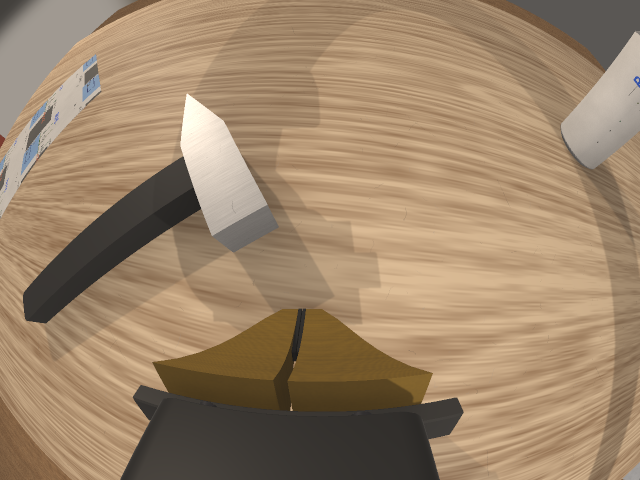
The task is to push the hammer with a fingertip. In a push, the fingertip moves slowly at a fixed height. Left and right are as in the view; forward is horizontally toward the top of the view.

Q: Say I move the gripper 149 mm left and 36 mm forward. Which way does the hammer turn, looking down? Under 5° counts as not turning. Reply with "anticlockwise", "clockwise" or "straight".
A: clockwise

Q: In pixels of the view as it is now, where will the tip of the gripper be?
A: (80, 234)

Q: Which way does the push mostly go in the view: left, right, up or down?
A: left

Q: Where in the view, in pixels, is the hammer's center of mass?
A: (201, 177)

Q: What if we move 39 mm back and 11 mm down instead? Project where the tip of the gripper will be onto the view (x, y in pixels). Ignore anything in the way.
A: (305, 396)

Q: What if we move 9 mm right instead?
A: (324, 313)

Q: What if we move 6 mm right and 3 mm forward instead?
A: (318, 306)
